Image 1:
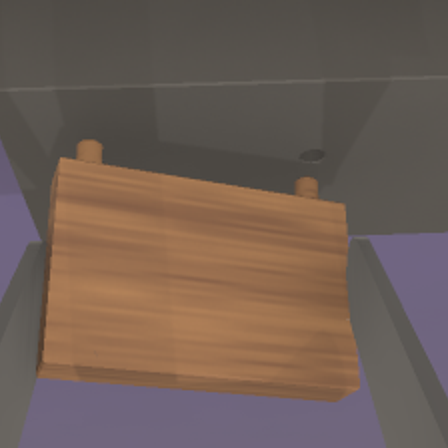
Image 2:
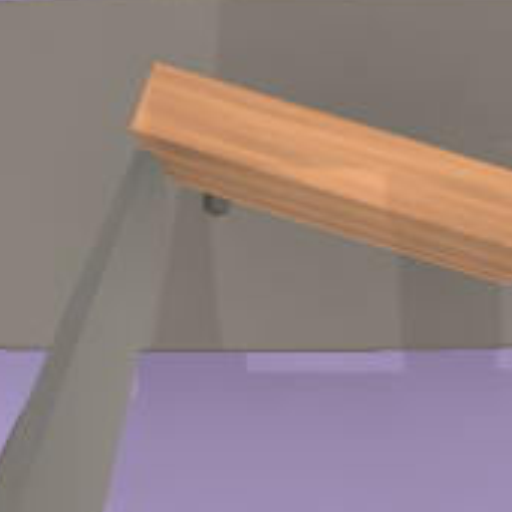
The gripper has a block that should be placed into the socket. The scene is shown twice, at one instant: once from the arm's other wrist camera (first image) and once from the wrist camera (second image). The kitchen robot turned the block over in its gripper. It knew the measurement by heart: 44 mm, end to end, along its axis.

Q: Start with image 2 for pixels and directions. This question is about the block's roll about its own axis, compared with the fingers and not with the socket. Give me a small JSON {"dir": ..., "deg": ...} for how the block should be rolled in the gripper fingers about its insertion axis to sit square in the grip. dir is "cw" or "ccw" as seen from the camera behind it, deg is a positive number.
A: {"dir": "ccw", "deg": 18}

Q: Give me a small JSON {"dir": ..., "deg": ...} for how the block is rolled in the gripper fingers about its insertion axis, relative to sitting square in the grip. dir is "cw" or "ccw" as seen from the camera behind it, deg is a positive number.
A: {"dir": "cw", "deg": 18}

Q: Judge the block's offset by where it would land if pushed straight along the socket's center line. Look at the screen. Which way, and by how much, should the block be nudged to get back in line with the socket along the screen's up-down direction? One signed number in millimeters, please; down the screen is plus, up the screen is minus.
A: -2.7 mm

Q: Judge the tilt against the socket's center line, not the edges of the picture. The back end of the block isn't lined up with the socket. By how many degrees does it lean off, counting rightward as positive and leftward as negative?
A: +2°

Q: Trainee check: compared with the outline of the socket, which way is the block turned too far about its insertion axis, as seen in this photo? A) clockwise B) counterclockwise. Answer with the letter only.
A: A

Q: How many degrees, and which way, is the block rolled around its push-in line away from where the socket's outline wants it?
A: 18° clockwise.
